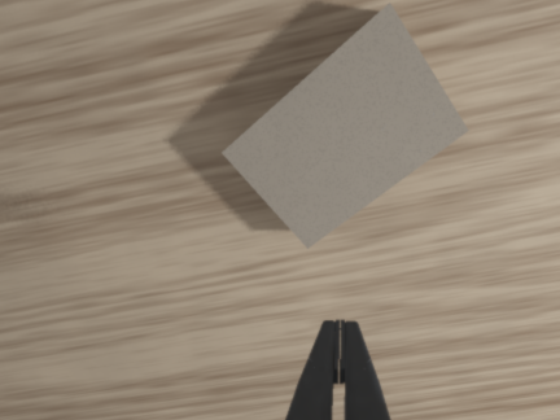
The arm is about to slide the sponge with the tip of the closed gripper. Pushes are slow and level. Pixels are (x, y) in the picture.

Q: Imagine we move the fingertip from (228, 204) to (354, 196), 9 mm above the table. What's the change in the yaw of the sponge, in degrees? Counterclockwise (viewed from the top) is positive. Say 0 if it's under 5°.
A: 33

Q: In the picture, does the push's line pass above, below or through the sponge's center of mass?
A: Below it

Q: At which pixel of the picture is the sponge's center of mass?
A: (343, 137)
